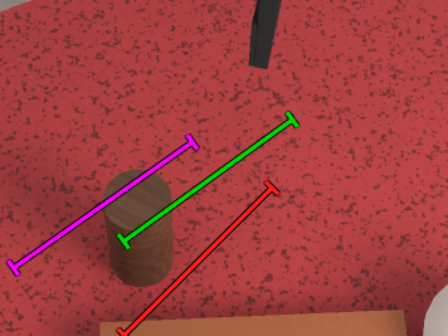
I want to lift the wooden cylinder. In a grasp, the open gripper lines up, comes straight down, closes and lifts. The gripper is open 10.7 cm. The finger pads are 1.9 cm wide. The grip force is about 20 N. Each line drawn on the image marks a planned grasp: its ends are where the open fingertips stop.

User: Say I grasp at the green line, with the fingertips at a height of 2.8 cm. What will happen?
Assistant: A finger hits the wooden cylinder on the way in.
